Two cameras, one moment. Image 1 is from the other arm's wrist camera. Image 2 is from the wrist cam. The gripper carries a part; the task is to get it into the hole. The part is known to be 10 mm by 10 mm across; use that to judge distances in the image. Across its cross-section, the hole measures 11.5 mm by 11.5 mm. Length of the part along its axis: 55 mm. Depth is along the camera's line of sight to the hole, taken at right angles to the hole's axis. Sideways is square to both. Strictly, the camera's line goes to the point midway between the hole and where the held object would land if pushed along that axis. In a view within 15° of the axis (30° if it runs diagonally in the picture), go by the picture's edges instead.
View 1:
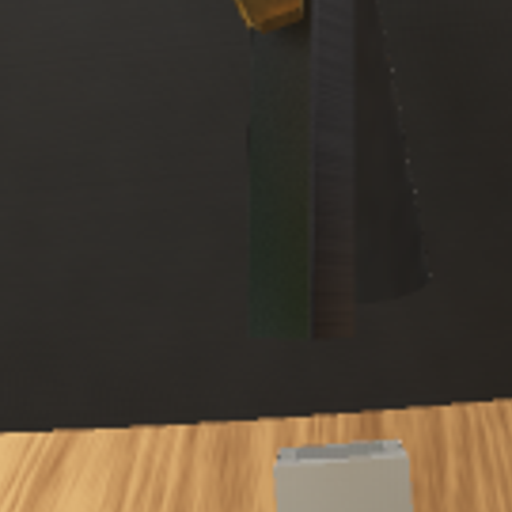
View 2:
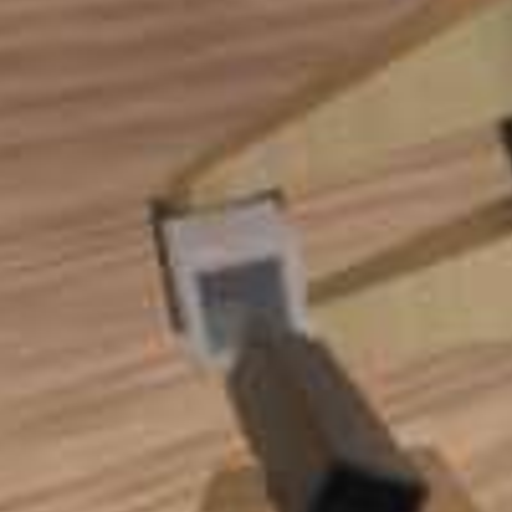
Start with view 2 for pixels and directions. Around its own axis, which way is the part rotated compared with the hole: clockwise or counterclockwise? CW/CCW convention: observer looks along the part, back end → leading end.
Clockwise
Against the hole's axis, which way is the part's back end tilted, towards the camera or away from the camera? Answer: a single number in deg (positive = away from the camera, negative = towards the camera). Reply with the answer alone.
-4
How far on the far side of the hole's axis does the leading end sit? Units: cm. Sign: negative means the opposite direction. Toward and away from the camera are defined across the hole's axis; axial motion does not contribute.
0.37
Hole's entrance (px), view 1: (339, 450)
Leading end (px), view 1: (301, 337)
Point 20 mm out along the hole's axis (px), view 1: (326, 293)
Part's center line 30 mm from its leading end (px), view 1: (302, 99)
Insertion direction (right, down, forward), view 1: [0.08, 0.99, -0.10]
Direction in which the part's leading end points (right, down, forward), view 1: [0.00, 1.00, -0.09]
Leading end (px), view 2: (274, 364)
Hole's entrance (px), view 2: (245, 305)
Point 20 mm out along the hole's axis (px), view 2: (265, 353)
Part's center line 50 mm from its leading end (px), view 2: (349, 500)
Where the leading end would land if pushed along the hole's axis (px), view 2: (259, 328)
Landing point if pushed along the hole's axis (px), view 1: (311, 454)
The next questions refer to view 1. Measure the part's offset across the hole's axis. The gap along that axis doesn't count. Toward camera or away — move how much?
1.1 mm away from the camera.
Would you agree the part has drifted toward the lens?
Yes
